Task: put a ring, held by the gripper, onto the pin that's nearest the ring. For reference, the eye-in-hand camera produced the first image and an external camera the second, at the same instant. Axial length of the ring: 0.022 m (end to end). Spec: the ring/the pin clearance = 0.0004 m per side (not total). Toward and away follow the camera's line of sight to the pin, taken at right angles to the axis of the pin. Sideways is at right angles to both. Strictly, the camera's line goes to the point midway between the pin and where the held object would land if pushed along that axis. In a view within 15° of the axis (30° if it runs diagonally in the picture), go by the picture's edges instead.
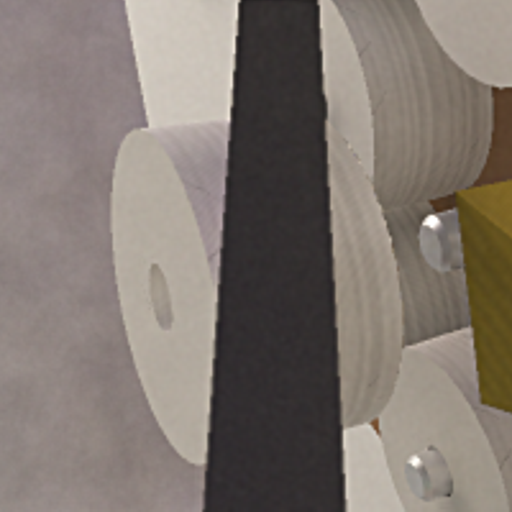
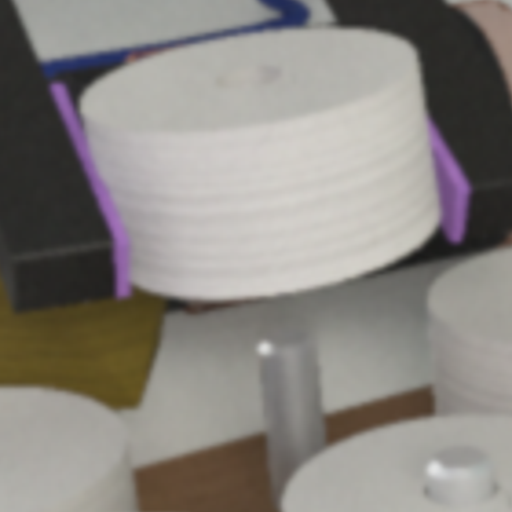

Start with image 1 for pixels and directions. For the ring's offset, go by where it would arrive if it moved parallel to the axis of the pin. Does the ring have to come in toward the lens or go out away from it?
in
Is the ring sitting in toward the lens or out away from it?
out
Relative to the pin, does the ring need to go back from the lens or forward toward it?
Forward toward the lens, 1 mm.
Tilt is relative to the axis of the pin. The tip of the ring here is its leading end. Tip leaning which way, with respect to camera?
Away from the camera.
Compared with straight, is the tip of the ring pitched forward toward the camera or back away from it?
The tip is pitched back away from the camera.
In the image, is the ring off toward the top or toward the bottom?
Top
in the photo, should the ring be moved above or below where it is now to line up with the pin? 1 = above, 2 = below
2
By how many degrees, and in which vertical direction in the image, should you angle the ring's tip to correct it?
3° up
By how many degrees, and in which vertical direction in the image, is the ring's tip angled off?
3° down
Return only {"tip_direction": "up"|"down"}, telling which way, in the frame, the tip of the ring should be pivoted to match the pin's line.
{"tip_direction": "up"}
